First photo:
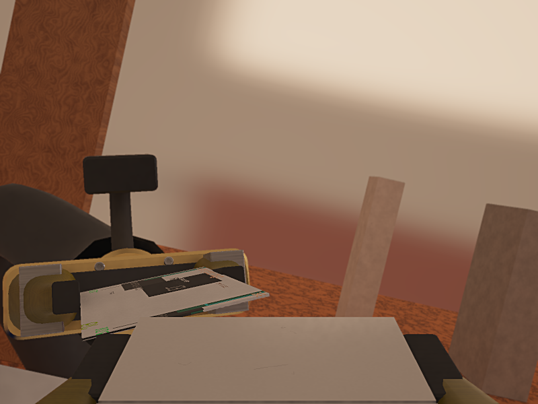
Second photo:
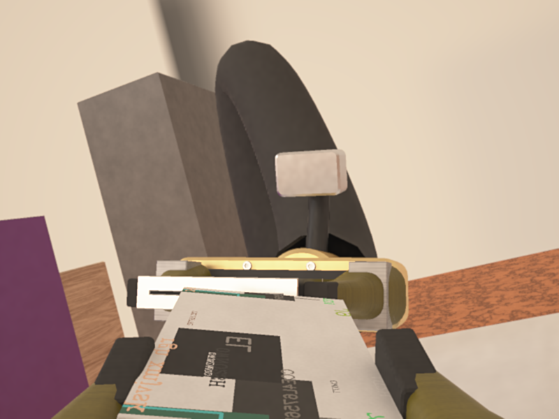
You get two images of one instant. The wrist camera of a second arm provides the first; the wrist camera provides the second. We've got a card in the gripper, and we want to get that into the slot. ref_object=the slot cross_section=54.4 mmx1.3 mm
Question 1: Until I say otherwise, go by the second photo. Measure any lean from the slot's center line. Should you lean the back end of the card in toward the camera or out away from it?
away

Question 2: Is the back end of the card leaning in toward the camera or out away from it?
toward

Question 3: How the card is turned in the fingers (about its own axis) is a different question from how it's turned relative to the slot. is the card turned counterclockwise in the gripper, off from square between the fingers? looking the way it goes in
no

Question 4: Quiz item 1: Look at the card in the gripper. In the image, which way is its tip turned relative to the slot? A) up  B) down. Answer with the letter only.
A

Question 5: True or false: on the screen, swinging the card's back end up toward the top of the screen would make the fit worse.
False

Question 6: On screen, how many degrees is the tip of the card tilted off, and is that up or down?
16°, up

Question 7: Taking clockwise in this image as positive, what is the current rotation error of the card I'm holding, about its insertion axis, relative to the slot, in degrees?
+7°

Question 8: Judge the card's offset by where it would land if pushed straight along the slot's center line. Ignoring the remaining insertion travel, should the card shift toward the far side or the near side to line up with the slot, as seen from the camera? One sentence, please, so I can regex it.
It should shift toward the far side.

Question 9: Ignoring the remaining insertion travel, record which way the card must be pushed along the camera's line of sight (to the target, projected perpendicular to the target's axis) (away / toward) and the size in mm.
Away, 24.3 mm

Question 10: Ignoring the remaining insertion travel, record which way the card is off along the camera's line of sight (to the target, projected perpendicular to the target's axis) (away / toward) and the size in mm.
Toward, 24.3 mm
